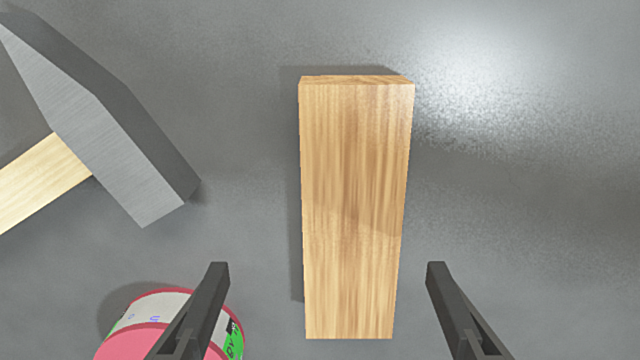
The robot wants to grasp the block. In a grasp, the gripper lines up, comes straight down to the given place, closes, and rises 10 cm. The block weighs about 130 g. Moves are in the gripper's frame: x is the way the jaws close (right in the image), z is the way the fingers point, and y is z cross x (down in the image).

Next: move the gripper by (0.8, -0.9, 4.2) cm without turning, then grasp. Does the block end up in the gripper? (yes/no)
yes
